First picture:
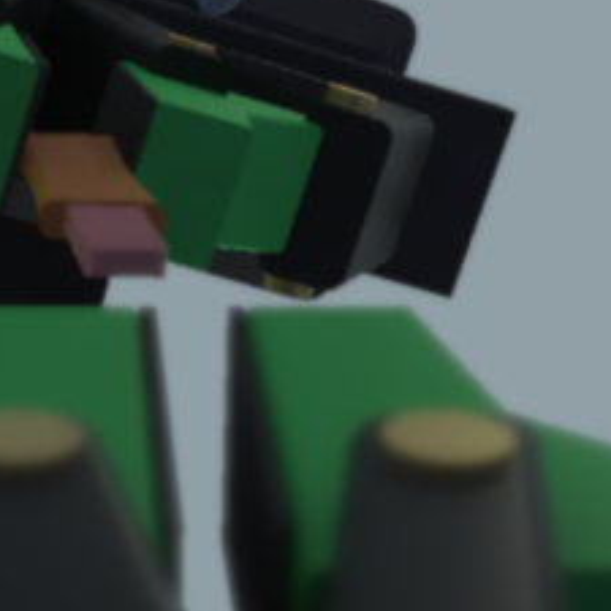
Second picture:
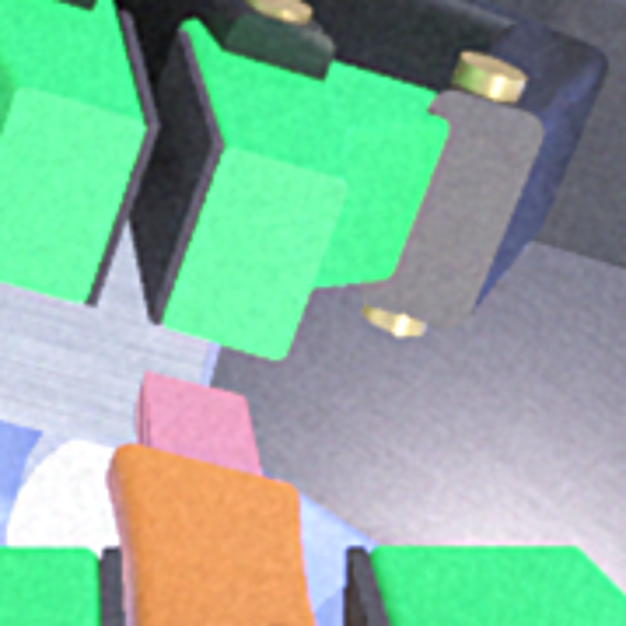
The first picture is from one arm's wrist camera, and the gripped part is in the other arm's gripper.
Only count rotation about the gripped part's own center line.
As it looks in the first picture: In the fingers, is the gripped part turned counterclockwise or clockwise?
Counterclockwise
